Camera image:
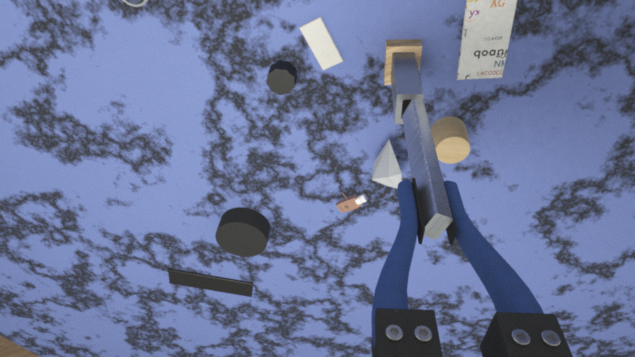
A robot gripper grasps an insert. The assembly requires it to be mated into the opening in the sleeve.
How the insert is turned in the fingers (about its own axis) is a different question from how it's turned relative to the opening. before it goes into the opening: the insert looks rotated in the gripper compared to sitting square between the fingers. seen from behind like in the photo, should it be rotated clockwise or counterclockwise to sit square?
counterclockwise
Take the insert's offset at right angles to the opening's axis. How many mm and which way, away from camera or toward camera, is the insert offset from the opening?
4.7 mm toward the camera.
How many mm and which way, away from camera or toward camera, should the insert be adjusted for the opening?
4.7 mm away from the camera.
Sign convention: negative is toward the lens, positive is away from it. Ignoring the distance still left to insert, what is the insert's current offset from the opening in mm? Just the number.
-4.7
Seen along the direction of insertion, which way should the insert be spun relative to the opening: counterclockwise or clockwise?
It should be spun counterclockwise.
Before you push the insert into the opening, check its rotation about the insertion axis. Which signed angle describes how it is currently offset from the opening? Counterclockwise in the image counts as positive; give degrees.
-24°
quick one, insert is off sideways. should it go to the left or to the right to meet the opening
to the left
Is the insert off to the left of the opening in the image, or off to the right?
It's off to the right.
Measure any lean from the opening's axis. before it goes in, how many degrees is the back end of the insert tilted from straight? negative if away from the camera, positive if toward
+2°
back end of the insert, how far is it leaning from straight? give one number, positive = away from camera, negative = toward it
-2°
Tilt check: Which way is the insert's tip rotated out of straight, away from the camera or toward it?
The tip is rotated 2° away from the camera.
